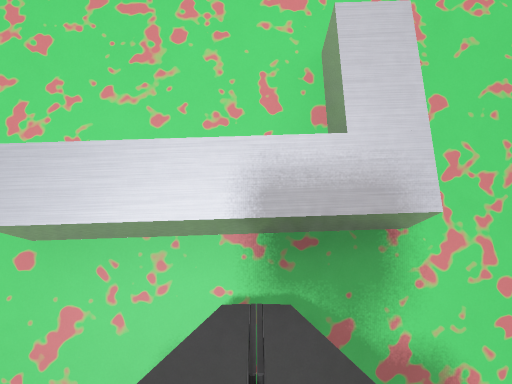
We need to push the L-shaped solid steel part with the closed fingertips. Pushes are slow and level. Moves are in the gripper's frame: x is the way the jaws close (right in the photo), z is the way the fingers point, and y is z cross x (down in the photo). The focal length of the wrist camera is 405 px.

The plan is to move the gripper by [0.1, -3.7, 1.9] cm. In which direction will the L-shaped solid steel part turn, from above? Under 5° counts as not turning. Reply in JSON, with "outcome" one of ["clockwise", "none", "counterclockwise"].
{"outcome": "none"}

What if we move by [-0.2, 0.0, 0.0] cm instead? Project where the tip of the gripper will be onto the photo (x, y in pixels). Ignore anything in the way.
[247, 309]
